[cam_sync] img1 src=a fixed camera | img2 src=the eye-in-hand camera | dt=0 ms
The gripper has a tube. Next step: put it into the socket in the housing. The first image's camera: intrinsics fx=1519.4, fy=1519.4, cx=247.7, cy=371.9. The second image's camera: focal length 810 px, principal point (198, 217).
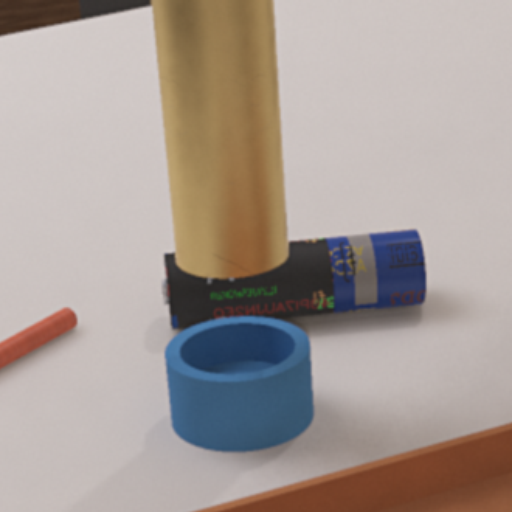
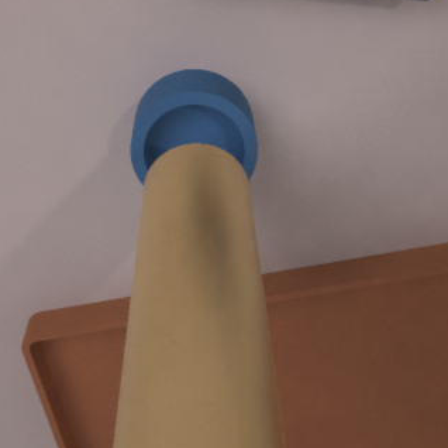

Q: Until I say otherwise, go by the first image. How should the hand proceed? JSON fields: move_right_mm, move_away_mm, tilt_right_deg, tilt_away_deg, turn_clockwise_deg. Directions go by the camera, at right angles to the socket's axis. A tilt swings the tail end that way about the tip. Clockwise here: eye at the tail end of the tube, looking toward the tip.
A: {"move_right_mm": -0.5, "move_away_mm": 0.0, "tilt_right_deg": 0, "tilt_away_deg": 0, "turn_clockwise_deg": 0}

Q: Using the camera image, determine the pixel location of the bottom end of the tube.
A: (232, 255)

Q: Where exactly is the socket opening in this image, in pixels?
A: (237, 347)

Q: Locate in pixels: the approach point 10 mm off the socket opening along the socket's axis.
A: (234, 309)

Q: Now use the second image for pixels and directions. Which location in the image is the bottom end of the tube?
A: (196, 192)

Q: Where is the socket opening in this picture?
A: (194, 152)

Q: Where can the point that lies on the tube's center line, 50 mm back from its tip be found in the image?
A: (197, 309)

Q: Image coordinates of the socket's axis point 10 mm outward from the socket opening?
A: (194, 168)

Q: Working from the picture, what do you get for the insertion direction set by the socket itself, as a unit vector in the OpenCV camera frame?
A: [-0.01, -0.48, 0.88]

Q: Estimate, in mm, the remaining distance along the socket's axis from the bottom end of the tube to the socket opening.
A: 24 mm

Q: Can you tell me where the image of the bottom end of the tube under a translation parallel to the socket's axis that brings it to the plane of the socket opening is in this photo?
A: (195, 152)

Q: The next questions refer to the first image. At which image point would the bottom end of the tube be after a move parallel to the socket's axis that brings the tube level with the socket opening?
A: (239, 347)
